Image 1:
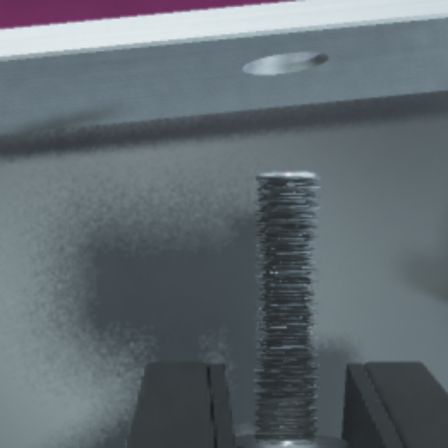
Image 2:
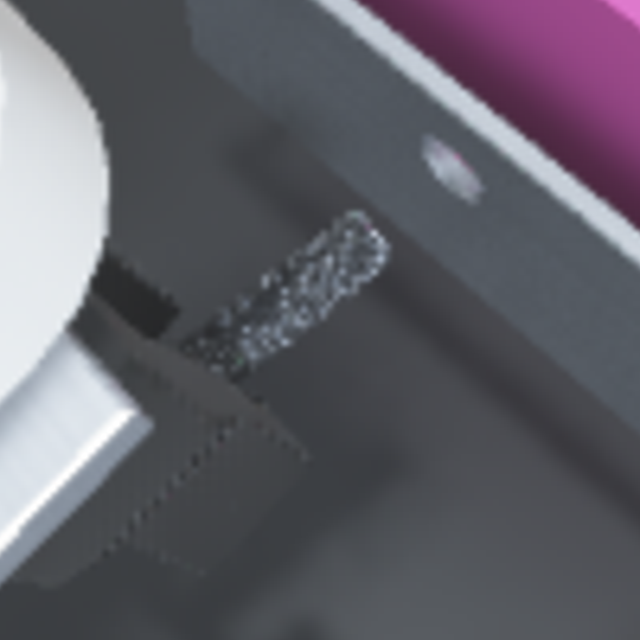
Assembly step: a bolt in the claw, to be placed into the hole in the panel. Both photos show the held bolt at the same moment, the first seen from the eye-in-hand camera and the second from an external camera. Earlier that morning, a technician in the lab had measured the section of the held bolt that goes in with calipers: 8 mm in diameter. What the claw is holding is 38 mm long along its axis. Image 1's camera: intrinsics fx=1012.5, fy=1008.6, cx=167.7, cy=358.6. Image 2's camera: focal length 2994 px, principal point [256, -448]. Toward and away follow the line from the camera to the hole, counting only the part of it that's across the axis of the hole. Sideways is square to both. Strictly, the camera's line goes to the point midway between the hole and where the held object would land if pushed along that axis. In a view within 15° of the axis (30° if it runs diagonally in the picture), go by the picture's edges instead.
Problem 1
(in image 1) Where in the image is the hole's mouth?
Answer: [285, 63]
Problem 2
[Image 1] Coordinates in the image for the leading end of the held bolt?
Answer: [287, 175]
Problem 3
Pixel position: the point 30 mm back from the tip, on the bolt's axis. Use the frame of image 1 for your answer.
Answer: [286, 422]
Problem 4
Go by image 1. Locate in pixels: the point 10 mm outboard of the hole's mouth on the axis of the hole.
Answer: [293, 147]
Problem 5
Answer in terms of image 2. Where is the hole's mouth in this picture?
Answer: [451, 170]
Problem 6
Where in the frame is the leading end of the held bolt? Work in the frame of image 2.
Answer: [369, 237]
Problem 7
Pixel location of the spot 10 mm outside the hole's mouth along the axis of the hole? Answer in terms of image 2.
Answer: [395, 225]
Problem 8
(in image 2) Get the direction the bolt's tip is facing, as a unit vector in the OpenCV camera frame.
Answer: [0.78, -0.52, 0.36]
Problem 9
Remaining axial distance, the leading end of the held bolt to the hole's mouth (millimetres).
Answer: 13.3 mm
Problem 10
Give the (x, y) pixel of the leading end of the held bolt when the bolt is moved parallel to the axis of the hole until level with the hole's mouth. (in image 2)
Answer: [445, 164]
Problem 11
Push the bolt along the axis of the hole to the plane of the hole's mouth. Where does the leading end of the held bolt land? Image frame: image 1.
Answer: [276, 64]
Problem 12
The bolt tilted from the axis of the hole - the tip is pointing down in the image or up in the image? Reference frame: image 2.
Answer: down
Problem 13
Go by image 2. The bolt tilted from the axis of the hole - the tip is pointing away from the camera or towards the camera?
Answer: towards
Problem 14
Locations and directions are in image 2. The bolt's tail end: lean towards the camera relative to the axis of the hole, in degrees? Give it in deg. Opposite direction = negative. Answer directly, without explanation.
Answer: -2
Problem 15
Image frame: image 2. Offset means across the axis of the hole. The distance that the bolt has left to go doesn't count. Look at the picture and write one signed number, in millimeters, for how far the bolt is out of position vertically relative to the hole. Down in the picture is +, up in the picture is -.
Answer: -1.0 mm
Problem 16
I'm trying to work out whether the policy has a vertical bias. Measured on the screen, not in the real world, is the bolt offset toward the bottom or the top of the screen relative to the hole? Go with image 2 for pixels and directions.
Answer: Top
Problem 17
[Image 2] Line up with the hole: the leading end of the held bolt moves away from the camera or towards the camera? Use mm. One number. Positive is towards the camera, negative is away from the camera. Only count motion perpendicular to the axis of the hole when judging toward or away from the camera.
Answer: 0.3
